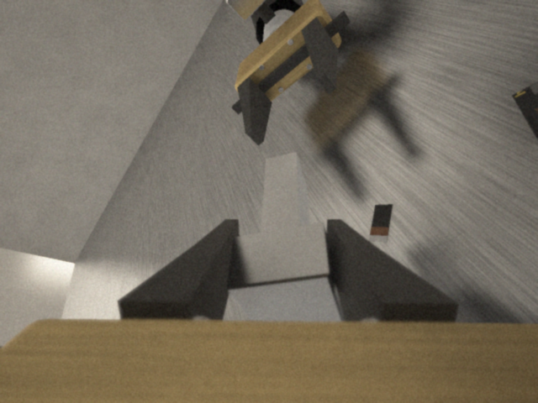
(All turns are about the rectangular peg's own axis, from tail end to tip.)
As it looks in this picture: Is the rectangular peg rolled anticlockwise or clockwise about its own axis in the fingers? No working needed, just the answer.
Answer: anticlockwise
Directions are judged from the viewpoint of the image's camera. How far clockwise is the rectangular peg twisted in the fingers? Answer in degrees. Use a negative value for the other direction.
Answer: -15
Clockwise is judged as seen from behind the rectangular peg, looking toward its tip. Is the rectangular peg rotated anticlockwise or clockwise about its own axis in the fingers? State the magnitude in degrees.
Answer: anticlockwise, 15°
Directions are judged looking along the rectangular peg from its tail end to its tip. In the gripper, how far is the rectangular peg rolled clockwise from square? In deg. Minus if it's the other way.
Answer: -15
